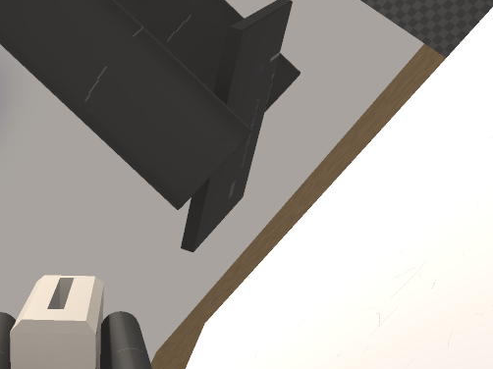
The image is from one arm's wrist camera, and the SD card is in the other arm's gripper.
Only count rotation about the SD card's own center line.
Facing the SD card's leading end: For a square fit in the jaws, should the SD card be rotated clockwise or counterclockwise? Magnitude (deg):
clockwise, 3°
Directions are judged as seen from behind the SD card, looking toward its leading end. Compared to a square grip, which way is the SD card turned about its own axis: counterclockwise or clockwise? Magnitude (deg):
clockwise, 3°
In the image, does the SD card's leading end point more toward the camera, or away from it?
away
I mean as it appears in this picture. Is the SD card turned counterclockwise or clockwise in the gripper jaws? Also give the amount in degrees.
clockwise, 3°
